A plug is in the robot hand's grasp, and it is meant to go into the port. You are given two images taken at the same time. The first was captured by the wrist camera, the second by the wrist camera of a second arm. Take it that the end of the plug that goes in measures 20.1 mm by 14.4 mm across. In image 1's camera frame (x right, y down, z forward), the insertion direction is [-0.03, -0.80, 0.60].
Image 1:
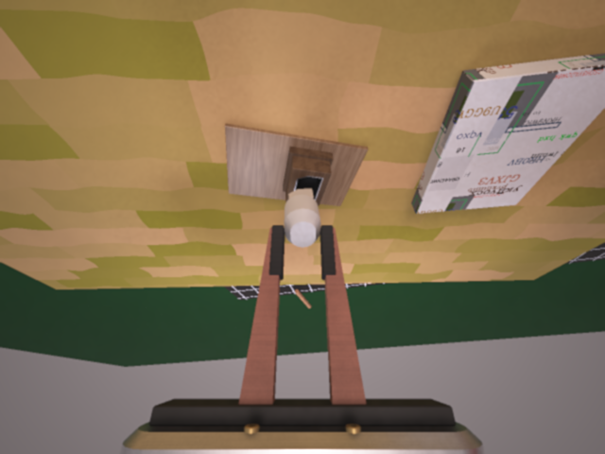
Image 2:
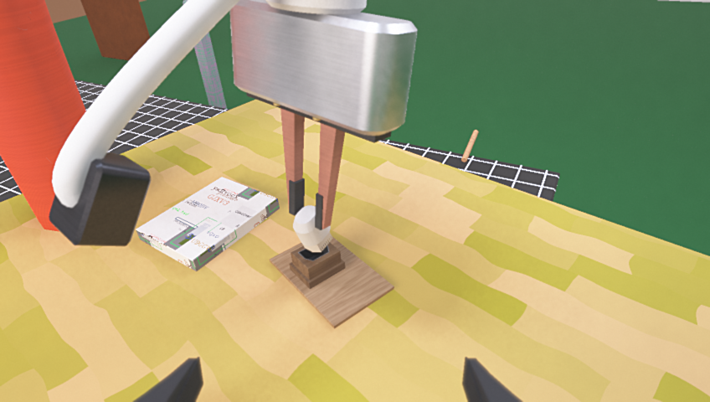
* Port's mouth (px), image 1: (307, 188)
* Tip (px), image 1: (300, 203)
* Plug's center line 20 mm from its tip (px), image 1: (302, 221)
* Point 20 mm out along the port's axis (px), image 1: (308, 212)
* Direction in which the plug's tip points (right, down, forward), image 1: [-0.05, -0.59, 0.81]
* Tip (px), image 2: (320, 241)
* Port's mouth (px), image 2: (315, 251)
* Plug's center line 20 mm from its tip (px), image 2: (311, 225)
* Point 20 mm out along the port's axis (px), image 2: (312, 231)
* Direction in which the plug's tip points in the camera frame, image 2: [0.25, 0.65, 0.72]
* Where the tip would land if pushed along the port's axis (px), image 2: (321, 252)
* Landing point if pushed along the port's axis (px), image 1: (300, 191)

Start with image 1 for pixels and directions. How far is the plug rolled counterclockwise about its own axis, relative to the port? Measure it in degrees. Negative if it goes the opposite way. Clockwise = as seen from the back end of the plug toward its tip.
12

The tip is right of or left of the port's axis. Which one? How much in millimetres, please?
4.7 mm left

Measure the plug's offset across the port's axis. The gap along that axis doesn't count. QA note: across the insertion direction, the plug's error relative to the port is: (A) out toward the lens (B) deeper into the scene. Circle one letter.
B

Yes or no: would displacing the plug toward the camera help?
Yes

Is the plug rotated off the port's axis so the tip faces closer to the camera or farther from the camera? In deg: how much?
17° farther

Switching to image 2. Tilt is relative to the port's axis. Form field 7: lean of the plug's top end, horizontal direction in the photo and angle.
Left, 13°

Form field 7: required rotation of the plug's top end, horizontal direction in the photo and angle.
Right, 13°
